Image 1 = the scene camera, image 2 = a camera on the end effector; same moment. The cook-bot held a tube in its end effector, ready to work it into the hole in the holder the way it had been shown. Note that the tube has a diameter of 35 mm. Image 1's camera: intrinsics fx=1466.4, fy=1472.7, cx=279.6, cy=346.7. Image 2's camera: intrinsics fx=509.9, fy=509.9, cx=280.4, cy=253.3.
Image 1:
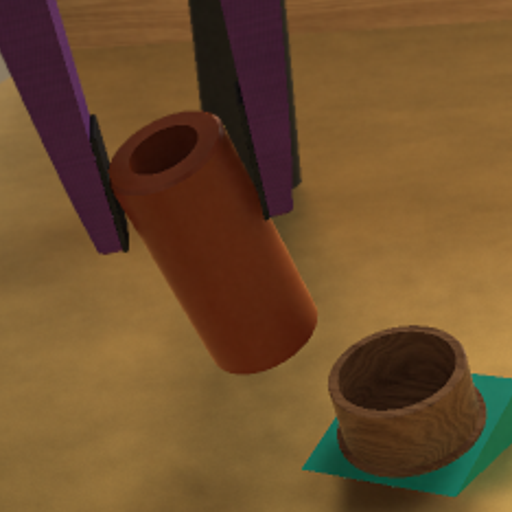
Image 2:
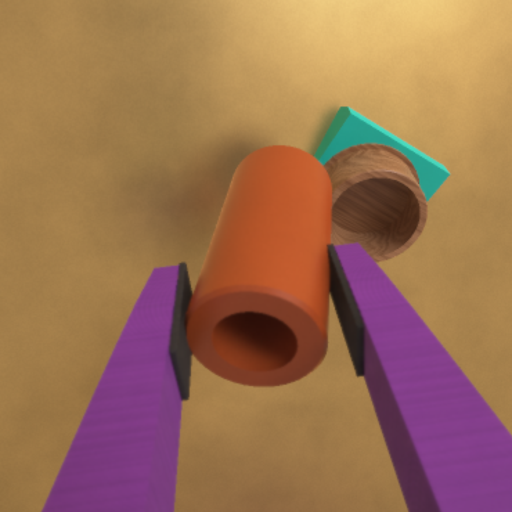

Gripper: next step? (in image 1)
Swing the tube's back end 7.6 degrees to the right and 3.4 degrees further from the camera, pivoting on its tip. Move the tube 34.0 mm to the right and 22.5 mm nearer to the camera. Then push it straight in.
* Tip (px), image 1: (263, 331)
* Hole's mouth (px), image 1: (396, 369)
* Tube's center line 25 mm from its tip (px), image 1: (230, 271)
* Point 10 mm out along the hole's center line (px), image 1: (388, 343)
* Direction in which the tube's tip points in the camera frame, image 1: [0.38, 0.69, 0.62]
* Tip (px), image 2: (281, 191)
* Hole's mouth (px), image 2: (374, 219)
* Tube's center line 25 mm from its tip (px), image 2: (274, 232)
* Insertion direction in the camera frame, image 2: [-0.03, -0.55, 0.84]
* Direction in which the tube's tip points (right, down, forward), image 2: [0.09, -0.61, 0.79]
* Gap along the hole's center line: 11.5 mm
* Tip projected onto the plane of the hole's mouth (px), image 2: (280, 177)
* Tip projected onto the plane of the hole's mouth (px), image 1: (273, 360)

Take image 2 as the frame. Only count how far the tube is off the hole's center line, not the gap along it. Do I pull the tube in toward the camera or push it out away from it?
Push it out away from the camera, 27.0 mm.
